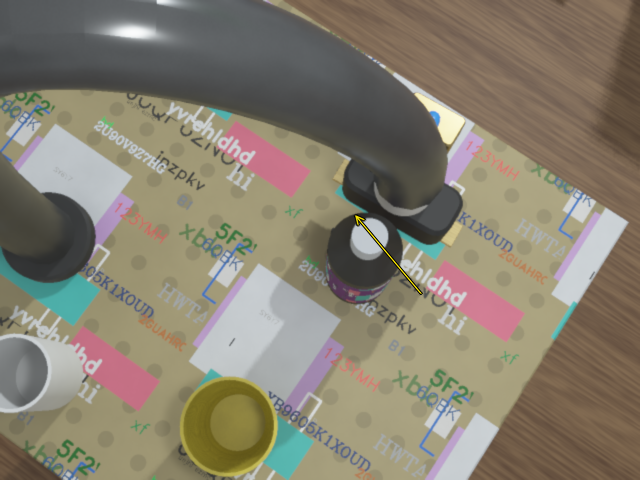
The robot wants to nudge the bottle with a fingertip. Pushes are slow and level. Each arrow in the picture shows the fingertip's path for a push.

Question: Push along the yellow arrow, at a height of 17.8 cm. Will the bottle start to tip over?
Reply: Yes.
